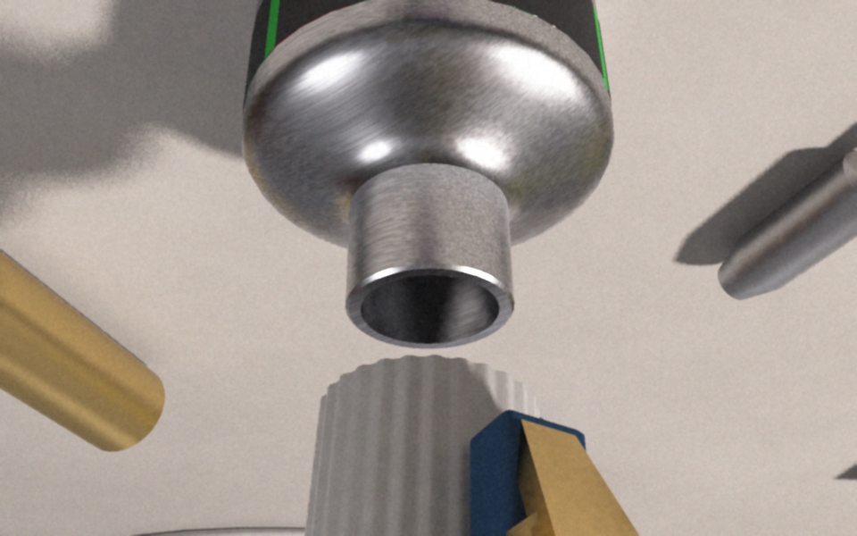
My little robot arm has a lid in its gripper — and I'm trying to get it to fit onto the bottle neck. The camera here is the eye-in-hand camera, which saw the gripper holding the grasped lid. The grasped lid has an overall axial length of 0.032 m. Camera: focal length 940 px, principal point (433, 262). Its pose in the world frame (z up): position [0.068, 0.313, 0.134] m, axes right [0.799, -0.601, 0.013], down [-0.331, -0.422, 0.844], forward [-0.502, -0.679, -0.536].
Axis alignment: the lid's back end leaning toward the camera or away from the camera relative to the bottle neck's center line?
Toward
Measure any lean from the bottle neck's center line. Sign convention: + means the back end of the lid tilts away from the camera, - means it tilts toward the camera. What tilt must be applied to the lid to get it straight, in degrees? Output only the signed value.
+7
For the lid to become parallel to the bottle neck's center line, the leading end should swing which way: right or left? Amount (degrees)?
Left, 2 degrees
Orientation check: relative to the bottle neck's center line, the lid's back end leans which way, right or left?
Left
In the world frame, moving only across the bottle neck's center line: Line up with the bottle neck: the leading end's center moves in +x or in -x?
+x
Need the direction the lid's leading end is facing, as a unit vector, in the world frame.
[-0.05, -0.12, -0.99]
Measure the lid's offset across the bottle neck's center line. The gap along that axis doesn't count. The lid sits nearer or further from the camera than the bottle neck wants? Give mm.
Further, 5.6 mm.
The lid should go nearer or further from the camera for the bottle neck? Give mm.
Nearer, 5.6 mm.
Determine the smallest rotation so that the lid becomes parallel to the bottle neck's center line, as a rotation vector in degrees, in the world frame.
[7, -3, 0]
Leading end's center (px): (429, 416)
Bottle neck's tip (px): (430, 311)
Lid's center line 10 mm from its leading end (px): (426, 509)
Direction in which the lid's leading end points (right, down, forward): [0.02, -0.77, 0.64]
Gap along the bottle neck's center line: 8.9 mm
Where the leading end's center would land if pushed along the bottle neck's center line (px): (428, 337)
